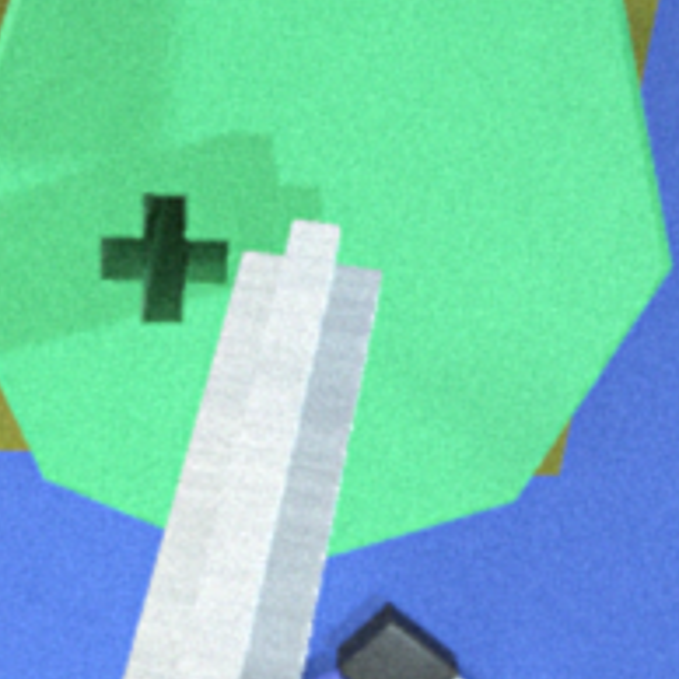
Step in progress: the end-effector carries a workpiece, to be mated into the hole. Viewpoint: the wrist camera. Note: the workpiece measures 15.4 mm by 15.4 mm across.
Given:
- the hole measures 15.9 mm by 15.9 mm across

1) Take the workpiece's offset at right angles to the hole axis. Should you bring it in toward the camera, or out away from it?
Out away from it
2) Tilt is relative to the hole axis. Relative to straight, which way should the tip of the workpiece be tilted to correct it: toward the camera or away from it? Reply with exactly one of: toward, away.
away
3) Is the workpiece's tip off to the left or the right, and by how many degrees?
The right, 7°
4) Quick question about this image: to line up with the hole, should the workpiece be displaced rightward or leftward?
It should be displaced leftward.
